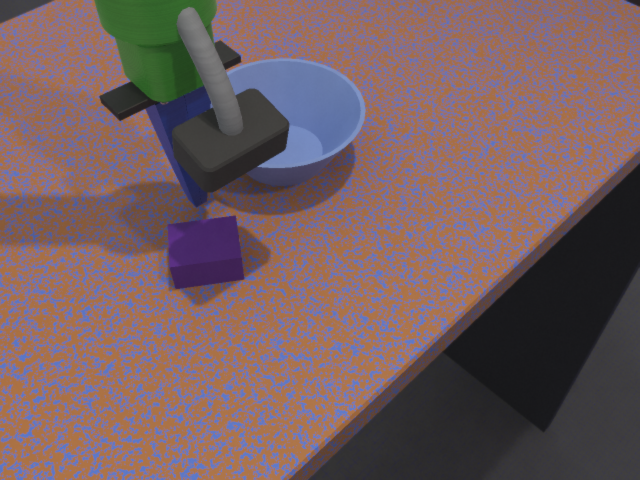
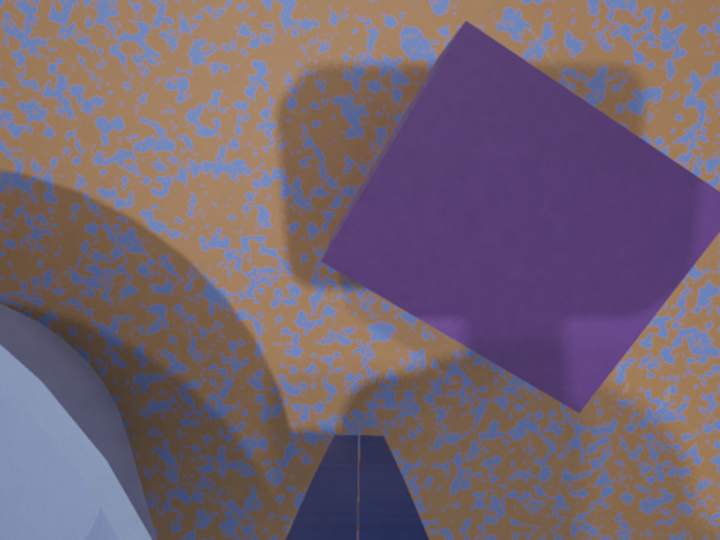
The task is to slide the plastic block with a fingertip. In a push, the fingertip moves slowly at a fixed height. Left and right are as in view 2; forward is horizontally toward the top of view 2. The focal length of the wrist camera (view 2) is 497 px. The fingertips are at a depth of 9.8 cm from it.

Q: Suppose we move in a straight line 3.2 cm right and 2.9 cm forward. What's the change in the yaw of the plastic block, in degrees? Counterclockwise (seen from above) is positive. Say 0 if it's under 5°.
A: 27

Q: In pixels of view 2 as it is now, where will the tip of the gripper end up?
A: [532, 312]

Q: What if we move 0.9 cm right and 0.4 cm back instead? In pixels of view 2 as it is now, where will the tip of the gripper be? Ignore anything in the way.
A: [401, 471]

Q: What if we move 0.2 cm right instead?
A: [369, 453]
